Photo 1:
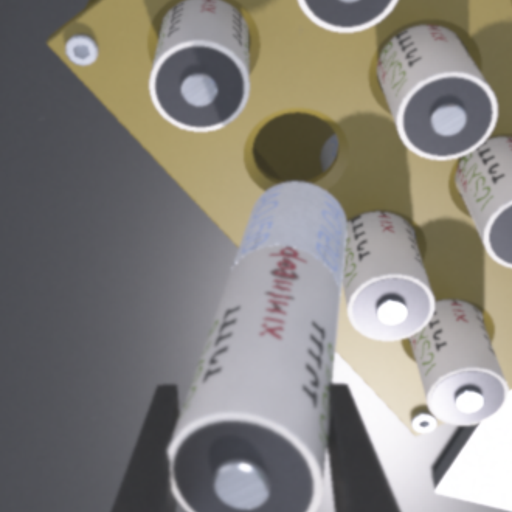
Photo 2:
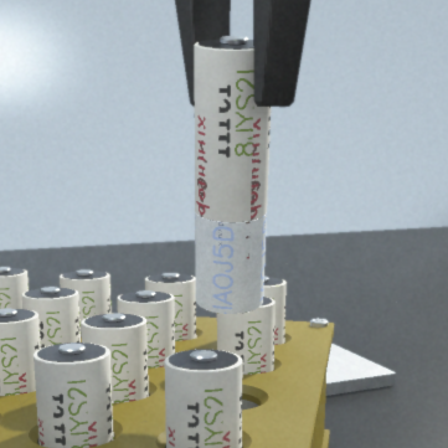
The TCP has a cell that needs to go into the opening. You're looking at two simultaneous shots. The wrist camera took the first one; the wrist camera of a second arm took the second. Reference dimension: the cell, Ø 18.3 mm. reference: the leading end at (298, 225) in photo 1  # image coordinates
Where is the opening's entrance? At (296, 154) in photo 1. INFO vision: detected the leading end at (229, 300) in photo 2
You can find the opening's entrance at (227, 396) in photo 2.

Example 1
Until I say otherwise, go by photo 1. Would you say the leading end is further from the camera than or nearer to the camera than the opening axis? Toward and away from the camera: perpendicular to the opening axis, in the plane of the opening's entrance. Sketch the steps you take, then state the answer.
Photo 1: leading end at (298, 225), opening at (296, 154)
Photo 2: leading end at (229, 300), opening at (227, 396)
Let g be the gap along the axis, d the offset away from photo 1's camera, and s the offset to the right in photo 1
s ≈ -1.3 mm
In photo 1 it looks 13.2 mm out along the axis: 0.5 g + 0.86 d + 0.01 s = 13.2
In photo 2 it looks 25.8 mm out along the axis: 0.94 g + 0.26 d + 0.21 s = 25.8
Solving: g = 28.0 mm, d = -0.9 mm
=> nearer
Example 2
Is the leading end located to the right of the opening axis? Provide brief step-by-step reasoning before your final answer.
Leading end at (298, 225), opening at (296, 154)
Gap along the axis ≈ 27.9 mm
Pushed straight in, it lands at (289, 151)
Its miss has a component of 5.9 px to the left
Scale that way ≈ 4.58 px/mm
Offset = 5.9 / 4.58 = 1.3 mm
=> no
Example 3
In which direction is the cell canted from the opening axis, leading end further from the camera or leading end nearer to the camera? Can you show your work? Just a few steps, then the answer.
Leading end at (298, 225)
50 mm back along its center line: (260, 395)
If it were straight, that would be at (322, 439)
The difference has a component of 42.3 px nearer to the camera
At about 5.35 px/mm, that's 42.3 / 5.35 = 7.9 mm
Its back end leans asin(7.9 / 50) = 9° that way, so its leading end points further from the camera
=> further
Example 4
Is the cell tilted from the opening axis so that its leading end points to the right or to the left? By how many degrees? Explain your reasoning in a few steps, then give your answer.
Leading end at (298, 225)
50 mm back along its center line: (260, 395)
If it were straight, that would be at (322, 439)
The difference has a component of 55.2 px to the left
At about 7.53 px/mm, that's 55.2 / 7.53 = 7.3 mm
Its back end leans asin(7.3 / 50) = 8° that way, so its leading end points to the right
=> right, 8 degrees
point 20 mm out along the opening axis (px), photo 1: (302, 205)
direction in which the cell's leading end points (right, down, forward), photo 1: [0.19, -0.35, 0.92]
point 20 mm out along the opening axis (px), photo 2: (227, 327)
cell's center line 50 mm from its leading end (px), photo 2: (232, 110)
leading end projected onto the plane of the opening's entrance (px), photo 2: (228, 398)
